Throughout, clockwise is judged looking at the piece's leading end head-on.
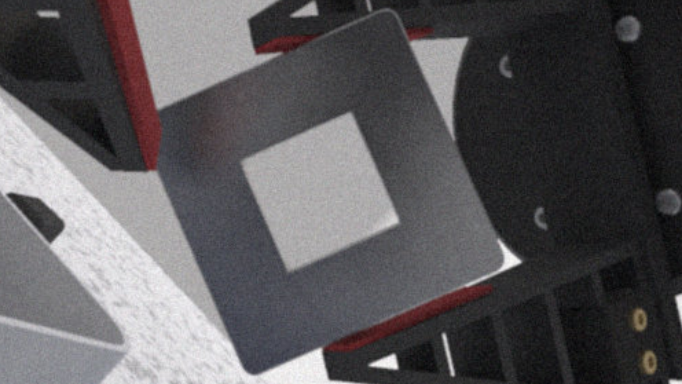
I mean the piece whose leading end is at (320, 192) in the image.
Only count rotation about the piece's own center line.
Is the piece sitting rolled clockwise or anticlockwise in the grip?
Anticlockwise
